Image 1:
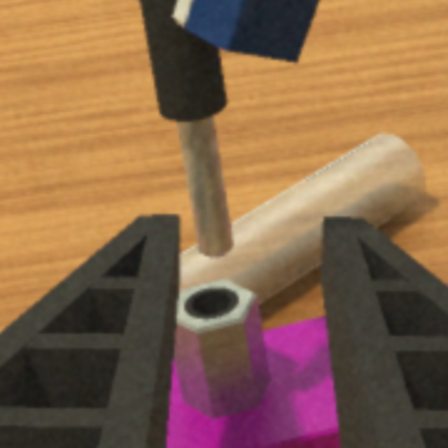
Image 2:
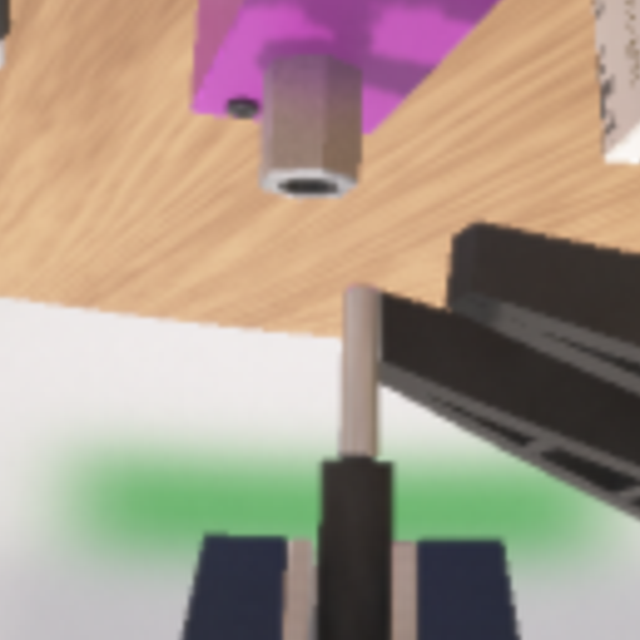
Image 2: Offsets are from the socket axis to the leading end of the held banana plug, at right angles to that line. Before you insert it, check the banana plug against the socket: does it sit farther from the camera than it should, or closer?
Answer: Farther
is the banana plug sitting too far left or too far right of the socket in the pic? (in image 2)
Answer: too far right
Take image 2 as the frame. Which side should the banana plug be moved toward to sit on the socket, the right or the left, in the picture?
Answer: left
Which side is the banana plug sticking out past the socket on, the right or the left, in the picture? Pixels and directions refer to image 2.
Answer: right
